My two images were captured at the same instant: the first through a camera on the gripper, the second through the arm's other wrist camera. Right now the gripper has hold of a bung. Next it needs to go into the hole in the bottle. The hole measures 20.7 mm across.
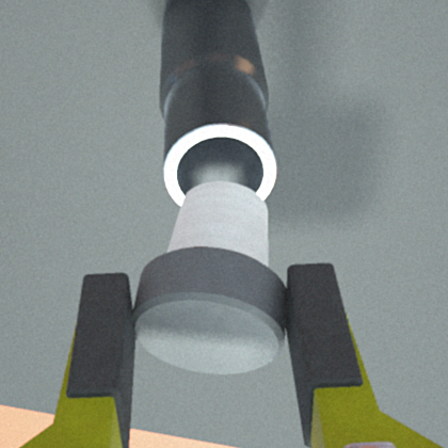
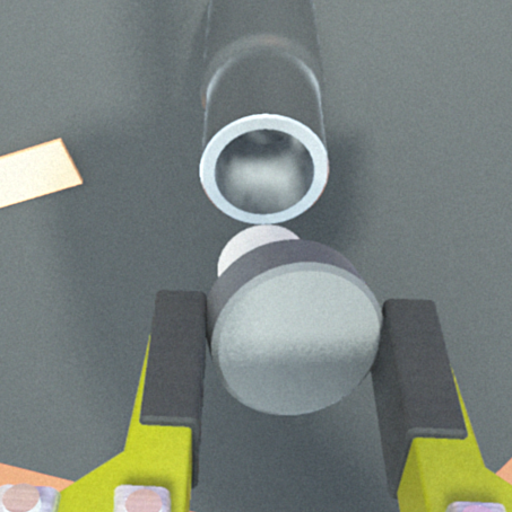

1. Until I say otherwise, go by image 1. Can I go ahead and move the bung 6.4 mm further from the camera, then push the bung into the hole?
Not yet. Tilt the bung's rear end 10° to the right and 14° nearer to the camera, pivoting on its leading end. Then make that move, and guide it straight in.
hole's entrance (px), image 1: (220, 174)
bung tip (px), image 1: (224, 210)
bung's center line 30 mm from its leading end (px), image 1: (206, 338)
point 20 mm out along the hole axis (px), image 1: (224, 226)
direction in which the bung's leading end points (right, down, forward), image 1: [0.15, -0.78, 0.61]
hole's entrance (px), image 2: (264, 173)
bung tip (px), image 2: (263, 267)
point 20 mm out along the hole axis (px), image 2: (265, 230)
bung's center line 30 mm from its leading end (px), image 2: (299, 344)
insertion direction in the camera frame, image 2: [0.06, -0.68, 0.73]
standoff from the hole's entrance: 23.1 mm
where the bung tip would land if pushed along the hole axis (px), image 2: (262, 199)
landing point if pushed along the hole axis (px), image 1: (219, 150)

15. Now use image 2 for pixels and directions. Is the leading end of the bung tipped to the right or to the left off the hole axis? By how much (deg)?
left, 11°

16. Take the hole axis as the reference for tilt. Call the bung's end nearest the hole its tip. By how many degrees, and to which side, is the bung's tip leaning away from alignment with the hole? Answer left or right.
11 degrees, left
